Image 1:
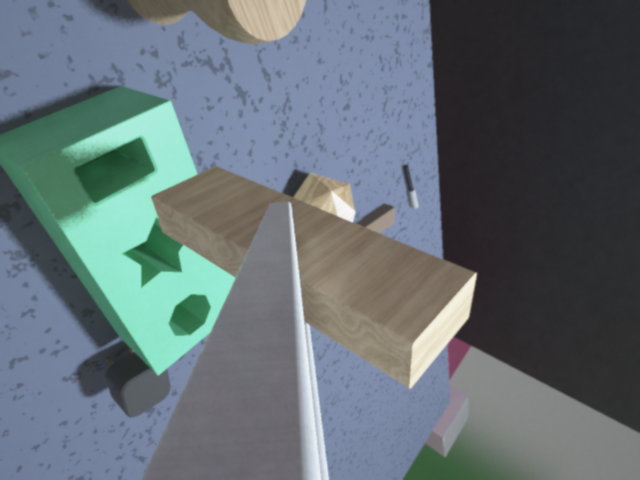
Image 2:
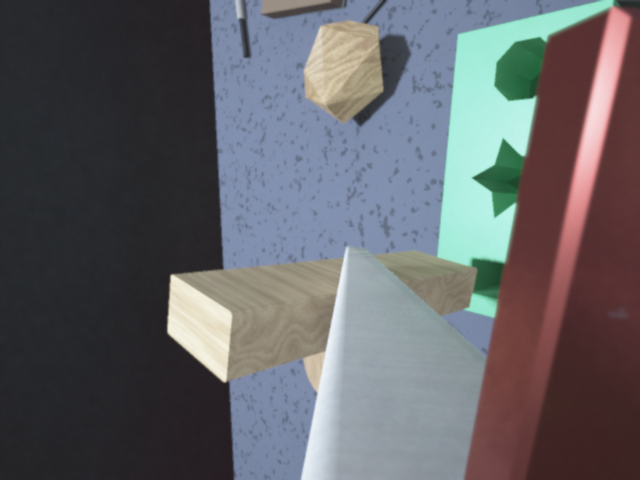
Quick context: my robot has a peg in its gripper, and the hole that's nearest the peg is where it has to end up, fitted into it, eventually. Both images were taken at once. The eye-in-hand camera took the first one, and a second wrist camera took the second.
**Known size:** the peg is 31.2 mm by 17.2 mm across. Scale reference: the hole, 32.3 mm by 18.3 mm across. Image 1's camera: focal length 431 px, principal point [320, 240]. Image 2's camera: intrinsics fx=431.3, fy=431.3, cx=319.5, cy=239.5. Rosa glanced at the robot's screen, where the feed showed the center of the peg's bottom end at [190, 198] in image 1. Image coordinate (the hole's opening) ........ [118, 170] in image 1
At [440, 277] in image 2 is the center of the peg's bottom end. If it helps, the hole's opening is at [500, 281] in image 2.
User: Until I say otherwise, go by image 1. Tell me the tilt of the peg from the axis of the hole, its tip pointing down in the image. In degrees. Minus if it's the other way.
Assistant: 0

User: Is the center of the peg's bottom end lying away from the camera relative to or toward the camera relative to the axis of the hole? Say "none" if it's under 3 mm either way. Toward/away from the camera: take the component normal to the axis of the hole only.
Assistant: Away

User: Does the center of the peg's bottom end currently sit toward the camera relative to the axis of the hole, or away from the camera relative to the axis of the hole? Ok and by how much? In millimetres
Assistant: Away, 8 mm

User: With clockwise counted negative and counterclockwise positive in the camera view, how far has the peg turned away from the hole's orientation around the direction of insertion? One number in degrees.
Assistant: -5°

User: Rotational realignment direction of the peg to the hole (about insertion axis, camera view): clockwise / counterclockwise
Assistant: counterclockwise
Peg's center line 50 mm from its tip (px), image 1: [273, 241]
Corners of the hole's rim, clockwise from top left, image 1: [74, 169], [142, 136], [157, 171], [94, 205]
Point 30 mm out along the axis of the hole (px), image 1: [153, 189]
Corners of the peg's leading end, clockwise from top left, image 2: [413, 250], [477, 268], [469, 308], [407, 286]
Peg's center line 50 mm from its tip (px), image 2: [364, 292]
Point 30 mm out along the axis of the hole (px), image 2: [470, 289]
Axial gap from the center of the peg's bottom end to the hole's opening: 43 mm
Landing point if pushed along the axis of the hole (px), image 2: [485, 269]
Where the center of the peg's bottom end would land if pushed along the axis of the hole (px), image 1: [138, 171]
